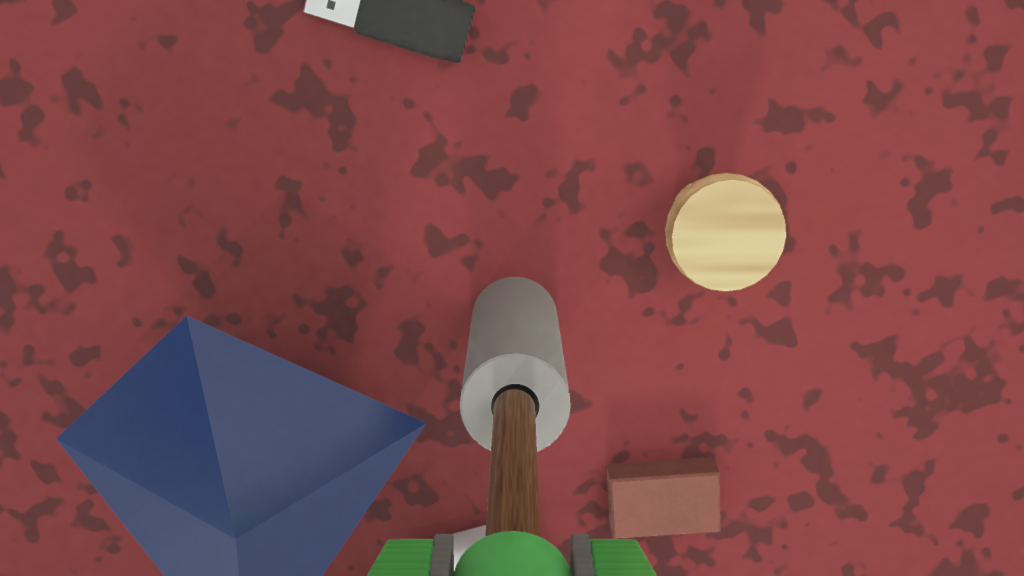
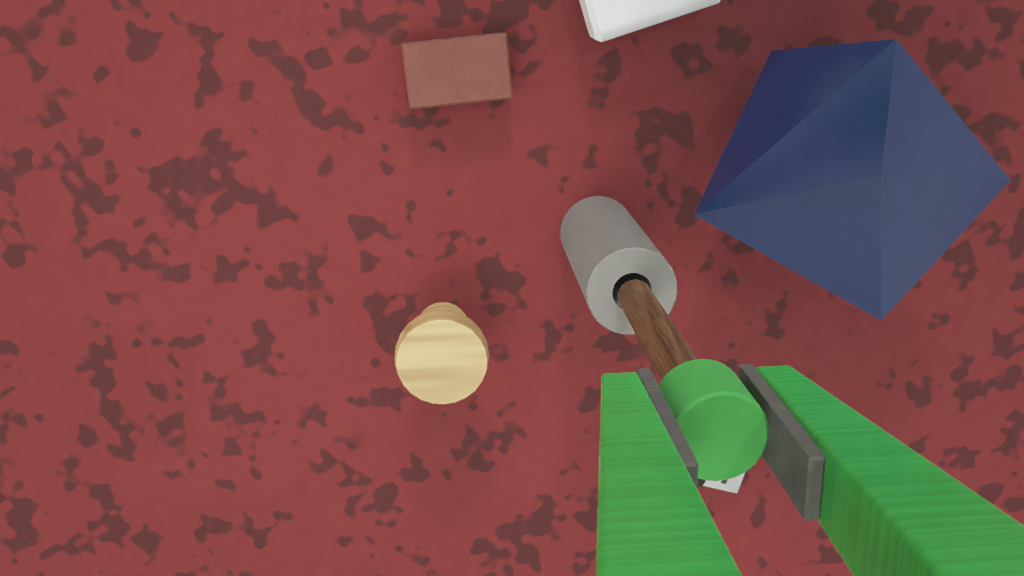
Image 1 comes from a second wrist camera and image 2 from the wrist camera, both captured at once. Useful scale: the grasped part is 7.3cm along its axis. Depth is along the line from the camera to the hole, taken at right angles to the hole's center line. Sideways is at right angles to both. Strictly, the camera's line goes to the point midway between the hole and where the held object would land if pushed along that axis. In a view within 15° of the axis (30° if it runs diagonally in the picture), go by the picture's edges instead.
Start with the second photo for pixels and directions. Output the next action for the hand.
It's lined up and straight, so slide it straight in.

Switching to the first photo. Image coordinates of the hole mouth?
(515, 406)

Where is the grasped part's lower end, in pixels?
(514, 408)

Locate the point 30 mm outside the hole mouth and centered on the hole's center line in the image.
(515, 478)

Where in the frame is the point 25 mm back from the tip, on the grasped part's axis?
(513, 467)

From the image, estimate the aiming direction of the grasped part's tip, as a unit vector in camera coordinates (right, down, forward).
[0.01, -0.27, 0.96]

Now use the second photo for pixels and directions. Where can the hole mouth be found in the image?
(632, 292)

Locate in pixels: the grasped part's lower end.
(634, 295)

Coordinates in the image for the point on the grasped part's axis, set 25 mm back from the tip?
(657, 333)

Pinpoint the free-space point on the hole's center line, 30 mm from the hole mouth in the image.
(658, 337)

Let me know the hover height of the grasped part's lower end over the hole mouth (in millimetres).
1.8

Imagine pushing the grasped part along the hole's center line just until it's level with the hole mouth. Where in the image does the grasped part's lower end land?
(632, 293)

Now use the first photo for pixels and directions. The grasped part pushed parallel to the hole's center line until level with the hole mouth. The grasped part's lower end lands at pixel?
(514, 404)
